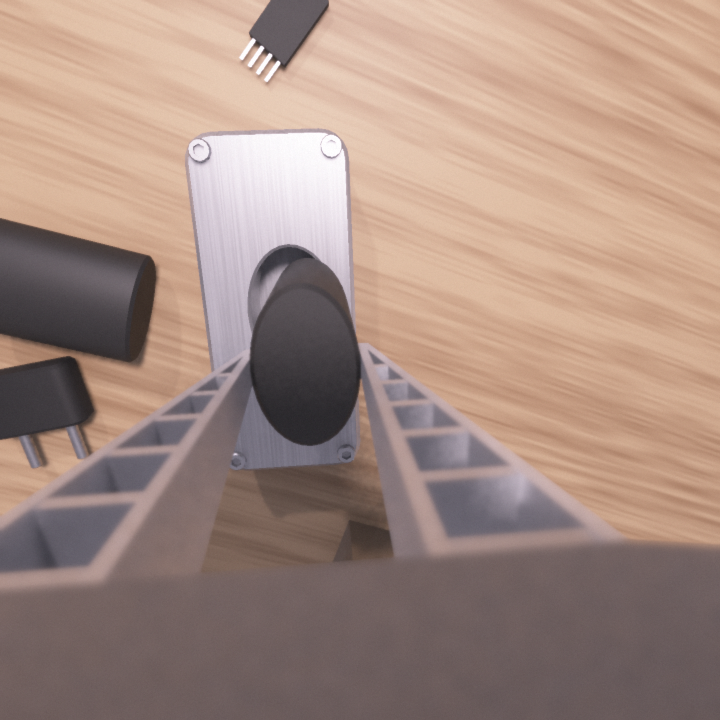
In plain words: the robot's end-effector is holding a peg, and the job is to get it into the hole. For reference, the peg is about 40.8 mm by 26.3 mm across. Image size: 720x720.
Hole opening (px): (293, 311)
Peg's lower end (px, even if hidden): (310, 318)
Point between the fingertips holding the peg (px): (307, 354)
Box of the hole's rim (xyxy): [250, 247, 335, 371]
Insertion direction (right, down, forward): [-0.07, -0.29, 0.95]
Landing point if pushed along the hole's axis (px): (310, 317)
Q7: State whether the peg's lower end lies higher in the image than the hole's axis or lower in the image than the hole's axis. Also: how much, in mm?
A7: Lower, 2.0 mm
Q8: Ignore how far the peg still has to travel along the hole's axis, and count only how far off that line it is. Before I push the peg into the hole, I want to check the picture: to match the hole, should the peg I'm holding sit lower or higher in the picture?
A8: higher
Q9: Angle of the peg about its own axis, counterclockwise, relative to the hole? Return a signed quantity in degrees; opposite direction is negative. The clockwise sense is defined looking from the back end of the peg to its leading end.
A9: 0
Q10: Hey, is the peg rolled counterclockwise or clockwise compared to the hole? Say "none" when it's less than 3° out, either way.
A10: none
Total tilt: 0°
